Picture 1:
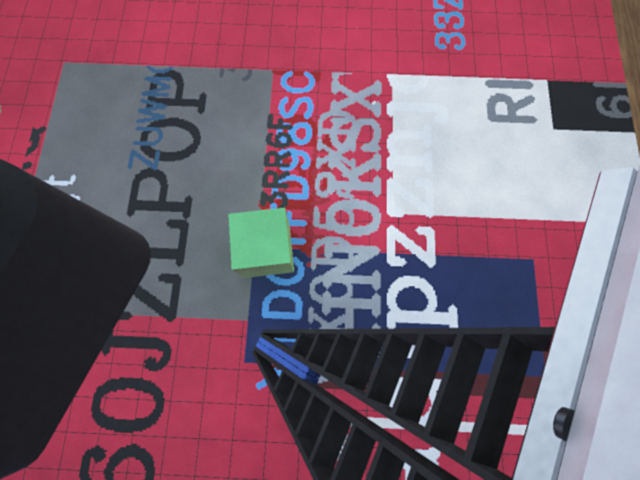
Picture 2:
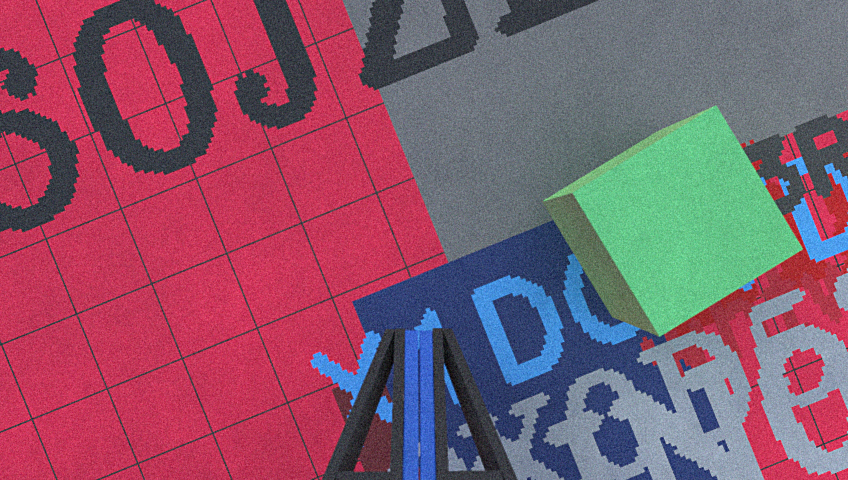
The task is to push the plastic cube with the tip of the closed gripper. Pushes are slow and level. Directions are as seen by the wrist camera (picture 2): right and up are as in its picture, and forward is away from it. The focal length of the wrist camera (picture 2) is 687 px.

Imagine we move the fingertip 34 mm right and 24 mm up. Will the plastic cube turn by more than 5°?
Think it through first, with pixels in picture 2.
The push goes from (418, 342) to (628, 196).
In picture 2, it goes mostly right.
The center of mass is at (658, 222).
The push's line passes above the center of mass.
Pushing right, above the center of mass, turns it clockwise.
Answer: Yes.
